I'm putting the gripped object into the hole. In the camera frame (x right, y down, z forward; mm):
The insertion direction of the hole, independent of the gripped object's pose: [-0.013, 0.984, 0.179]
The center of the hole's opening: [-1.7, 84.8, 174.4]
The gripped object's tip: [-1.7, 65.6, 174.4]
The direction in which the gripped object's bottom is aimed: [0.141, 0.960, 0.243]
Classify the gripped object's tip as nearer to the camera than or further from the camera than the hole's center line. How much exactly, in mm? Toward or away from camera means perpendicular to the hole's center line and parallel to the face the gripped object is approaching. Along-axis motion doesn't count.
3 mm further

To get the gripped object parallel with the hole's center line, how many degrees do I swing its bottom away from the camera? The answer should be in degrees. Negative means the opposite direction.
-4

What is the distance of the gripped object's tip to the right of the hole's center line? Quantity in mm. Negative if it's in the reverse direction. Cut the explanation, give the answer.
0

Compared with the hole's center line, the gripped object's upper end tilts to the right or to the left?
left
